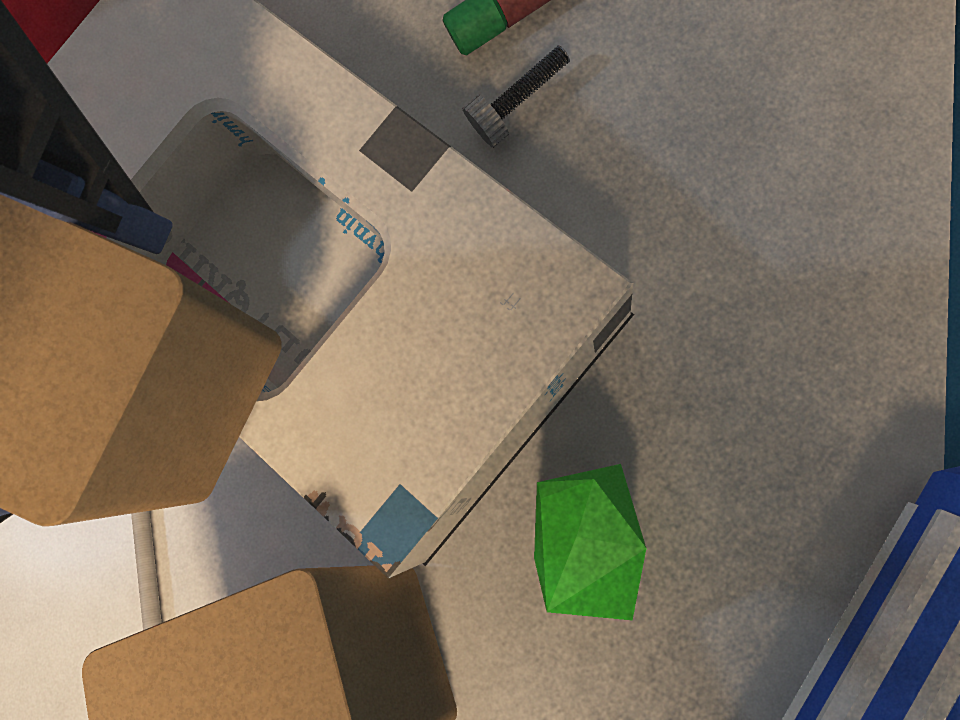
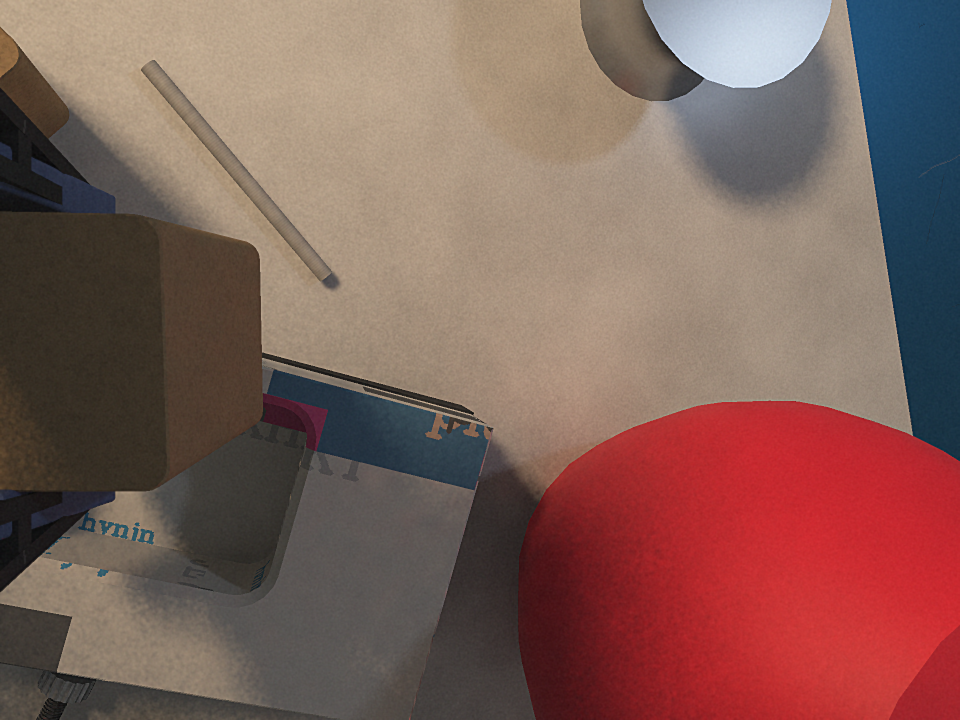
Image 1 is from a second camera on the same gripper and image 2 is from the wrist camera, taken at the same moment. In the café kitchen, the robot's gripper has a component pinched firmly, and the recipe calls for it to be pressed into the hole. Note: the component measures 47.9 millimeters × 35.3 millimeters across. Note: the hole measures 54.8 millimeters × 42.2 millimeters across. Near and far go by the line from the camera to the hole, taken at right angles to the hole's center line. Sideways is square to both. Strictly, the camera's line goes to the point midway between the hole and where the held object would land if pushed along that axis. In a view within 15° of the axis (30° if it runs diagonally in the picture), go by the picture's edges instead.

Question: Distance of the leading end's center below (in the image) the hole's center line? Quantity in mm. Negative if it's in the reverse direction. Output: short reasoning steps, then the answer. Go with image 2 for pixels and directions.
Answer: Leading end at (132, 334), hole at (155, 480)
Gap along the axis ≈ 13.2 mm
Pushed straight in, it lands at (149, 333)
Its miss has a component of 146.8 px toward the top of the picture
Scale that way ≈ 4.83 px/mm
Offset = 146.8 / 4.83 = 30.4 mm
Answer: -30.4
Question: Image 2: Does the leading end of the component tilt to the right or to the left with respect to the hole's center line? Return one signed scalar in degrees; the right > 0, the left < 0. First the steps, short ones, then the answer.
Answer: Leading end at (132, 334)
30 mm back along its center line: (42, 345)
If it were straight, that would be at (79, 336)
The difference has a component of 38.3 px to the left
At about 7.5 px/mm, that's 38.3 / 7.5 = 5.1 mm
Its back end leans asin(5.1 / 30) = 10° that way, so its leading end points to the right
Answer: 10
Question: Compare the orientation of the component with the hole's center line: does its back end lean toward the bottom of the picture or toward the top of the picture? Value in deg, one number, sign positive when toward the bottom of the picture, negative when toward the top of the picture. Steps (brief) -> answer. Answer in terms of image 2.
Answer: Leading end at (132, 334)
30 mm back along its center line: (42, 345)
If it were straight, that would be at (79, 336)
The difference has a component of 9.3 px toward the bottom of the picture
At about 6.82 px/mm, that's 9.3 / 6.82 = 1.4 mm
Its back end leans asin(1.4 / 30) = 3° that way, so its leading end points toward the top of the picture
Answer: 3
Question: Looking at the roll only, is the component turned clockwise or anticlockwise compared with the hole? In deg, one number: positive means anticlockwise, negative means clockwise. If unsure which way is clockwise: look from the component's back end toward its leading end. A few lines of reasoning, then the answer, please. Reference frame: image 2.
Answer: Across its leading end, its midline runs from (128, 238) to (136, 426)
Matched to the hole, that would run from (155, 242) to (110, 423)
So it's rolled about 16° anticlockwise
Answer: 16
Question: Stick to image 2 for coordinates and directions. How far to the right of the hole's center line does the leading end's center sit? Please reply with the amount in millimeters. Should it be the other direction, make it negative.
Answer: -0.4
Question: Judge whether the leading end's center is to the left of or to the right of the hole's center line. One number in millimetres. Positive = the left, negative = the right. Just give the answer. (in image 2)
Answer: 0.4
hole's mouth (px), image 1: (234, 243)
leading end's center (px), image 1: (132, 369)
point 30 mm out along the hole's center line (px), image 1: (144, 187)
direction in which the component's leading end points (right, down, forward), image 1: [0.00, 0.12, 0.99]
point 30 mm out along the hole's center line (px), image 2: (114, 516)
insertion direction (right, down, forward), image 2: [-0.21, -0.06, 0.98]
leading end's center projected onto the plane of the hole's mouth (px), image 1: (173, 378)
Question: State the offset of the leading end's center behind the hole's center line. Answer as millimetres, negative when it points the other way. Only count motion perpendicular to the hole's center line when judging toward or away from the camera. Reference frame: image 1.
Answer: 0.5
